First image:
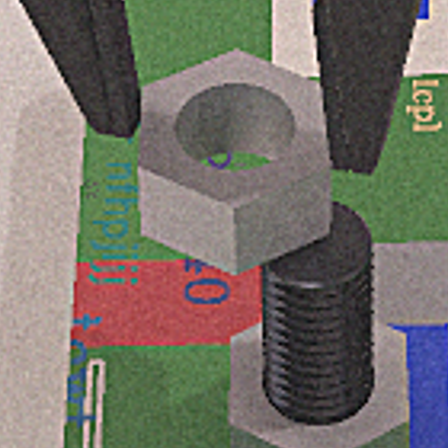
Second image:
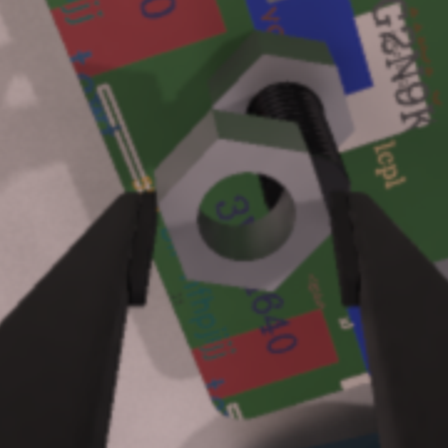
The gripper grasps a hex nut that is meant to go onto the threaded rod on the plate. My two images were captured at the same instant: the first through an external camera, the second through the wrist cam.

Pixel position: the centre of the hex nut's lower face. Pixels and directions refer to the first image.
(236, 195)

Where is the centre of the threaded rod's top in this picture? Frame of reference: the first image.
(316, 240)

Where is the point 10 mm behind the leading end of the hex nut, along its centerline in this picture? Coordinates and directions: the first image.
(235, 127)

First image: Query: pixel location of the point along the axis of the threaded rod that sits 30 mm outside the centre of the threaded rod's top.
(312, 41)

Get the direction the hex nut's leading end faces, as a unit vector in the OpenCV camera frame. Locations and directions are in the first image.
[-0.01, 0.79, 0.62]

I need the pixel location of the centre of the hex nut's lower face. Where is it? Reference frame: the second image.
(238, 182)

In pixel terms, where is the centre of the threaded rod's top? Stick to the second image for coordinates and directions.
(308, 195)

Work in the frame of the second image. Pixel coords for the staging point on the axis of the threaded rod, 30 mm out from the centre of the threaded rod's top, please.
(349, 325)

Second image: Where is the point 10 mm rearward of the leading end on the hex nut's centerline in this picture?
(246, 216)

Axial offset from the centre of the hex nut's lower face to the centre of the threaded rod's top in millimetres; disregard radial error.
0.8 mm

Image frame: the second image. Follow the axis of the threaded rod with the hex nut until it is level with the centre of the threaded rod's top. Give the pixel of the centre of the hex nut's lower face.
(237, 180)

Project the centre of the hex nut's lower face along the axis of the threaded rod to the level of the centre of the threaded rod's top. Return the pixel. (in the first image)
(236, 200)

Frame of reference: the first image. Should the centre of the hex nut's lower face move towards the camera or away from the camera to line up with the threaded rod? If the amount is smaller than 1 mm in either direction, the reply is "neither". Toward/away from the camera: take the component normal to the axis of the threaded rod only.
Towards

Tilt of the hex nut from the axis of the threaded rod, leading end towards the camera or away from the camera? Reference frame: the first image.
Towards

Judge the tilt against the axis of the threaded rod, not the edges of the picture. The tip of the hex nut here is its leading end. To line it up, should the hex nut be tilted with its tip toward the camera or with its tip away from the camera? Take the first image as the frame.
Tilt it 4° with its tip away from the camera.

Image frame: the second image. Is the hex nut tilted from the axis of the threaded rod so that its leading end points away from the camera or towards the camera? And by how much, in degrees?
4 degrees away

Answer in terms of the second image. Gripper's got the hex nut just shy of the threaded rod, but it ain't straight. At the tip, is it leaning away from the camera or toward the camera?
Away
